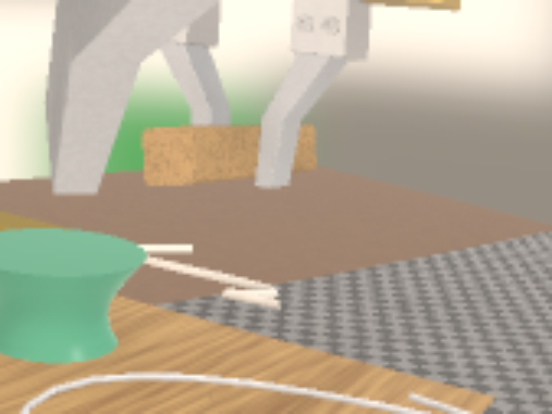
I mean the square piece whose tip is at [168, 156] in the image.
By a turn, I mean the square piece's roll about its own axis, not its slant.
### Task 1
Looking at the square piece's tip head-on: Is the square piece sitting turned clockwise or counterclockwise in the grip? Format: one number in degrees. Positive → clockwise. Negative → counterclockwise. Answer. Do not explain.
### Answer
-10
